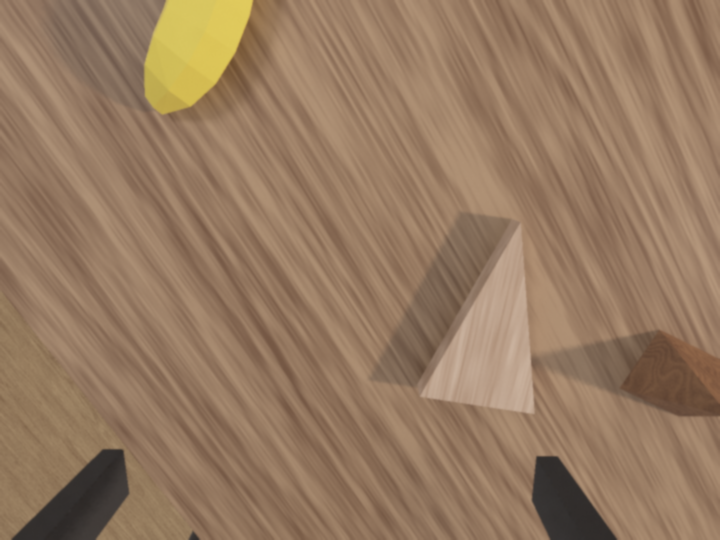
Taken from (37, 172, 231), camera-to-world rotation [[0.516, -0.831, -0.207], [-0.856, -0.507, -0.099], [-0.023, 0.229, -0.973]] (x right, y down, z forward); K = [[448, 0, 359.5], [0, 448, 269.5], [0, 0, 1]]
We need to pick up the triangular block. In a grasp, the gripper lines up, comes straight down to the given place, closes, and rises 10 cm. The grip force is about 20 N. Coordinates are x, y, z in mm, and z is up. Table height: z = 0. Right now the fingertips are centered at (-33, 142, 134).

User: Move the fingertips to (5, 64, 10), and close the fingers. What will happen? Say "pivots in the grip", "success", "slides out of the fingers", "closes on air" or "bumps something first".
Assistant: success

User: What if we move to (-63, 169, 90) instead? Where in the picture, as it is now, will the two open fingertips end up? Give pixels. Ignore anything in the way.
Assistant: (88, 418) and (374, 422)

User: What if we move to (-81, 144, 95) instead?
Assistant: (122, 495) and (406, 500)

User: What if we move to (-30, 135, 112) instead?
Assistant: (190, 427) and (533, 433)

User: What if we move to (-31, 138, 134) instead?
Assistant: (142, 474) and (549, 481)

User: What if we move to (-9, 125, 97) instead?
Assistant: (262, 366) and (579, 369)
